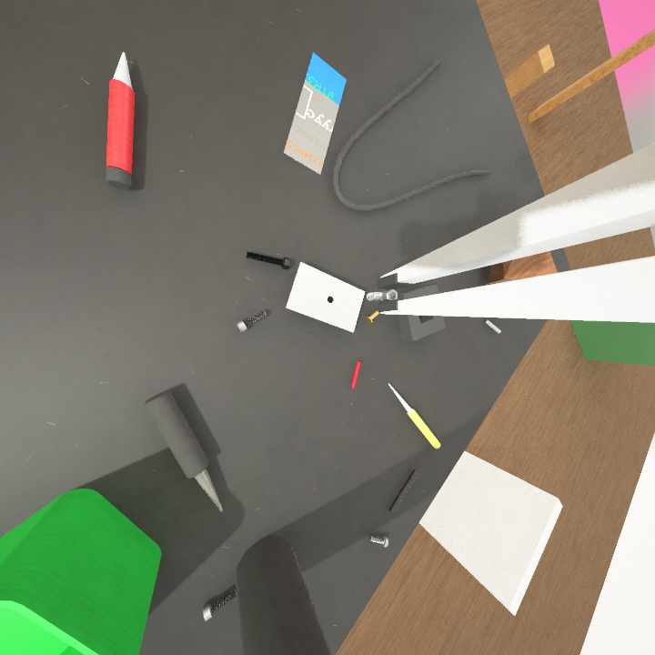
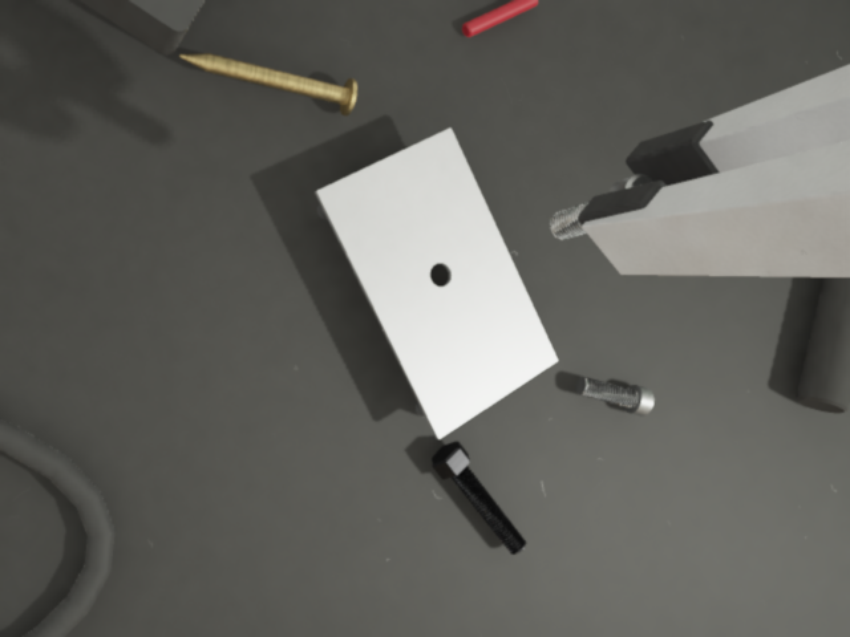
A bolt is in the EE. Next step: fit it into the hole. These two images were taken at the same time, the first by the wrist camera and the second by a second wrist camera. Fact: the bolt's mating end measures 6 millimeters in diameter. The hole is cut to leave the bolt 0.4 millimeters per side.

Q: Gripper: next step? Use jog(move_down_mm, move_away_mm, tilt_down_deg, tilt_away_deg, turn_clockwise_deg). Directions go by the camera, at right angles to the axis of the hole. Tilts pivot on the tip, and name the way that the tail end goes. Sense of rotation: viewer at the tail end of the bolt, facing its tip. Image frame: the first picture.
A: jog(-3.6, -3.7, -5, 0, 0)
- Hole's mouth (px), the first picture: [330, 299]
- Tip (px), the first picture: [369, 296]
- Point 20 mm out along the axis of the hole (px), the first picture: [340, 297]
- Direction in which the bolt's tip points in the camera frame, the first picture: [-0.43, -0.10, 0.90]
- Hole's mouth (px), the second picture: [440, 275]
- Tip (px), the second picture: [560, 226]
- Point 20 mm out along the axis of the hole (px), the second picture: [477, 267]
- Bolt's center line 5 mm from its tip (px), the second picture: [575, 221]
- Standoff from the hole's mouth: 58 mm
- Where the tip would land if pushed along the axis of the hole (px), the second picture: [436, 256]
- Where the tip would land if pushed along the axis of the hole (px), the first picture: [334, 302]
